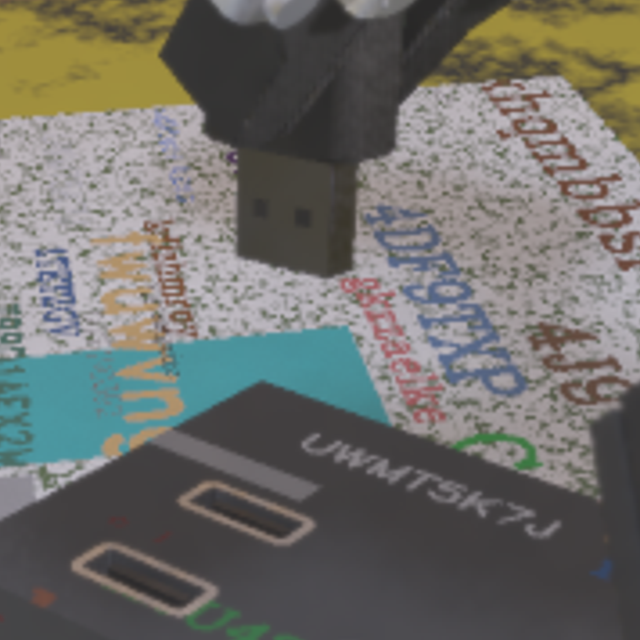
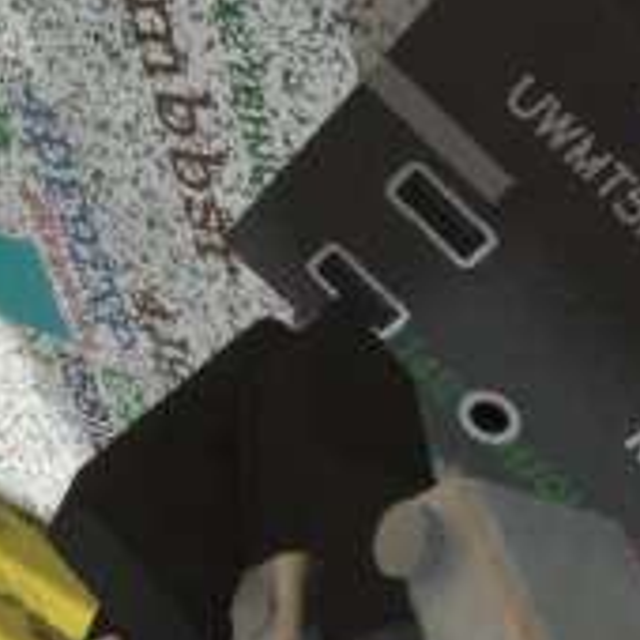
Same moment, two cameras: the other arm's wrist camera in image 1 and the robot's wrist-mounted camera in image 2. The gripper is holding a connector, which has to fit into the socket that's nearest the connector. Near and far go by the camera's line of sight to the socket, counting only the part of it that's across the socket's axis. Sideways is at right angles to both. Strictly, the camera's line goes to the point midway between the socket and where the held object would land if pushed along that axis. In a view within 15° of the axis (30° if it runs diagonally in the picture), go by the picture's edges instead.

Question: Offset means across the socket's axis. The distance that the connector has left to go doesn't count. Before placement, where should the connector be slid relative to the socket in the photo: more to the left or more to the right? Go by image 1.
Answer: It should be slid more to the left.
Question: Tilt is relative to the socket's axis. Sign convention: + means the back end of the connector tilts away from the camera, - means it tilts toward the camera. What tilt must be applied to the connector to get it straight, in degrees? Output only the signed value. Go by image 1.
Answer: -4
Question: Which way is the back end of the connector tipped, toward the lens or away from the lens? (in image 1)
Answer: Away from the lens
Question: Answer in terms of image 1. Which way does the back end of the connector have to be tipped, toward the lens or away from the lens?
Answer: Toward the lens
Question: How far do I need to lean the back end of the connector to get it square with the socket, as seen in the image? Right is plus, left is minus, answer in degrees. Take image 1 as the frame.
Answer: 3°
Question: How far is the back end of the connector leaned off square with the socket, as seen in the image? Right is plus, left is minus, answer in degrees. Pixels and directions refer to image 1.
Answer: -3°
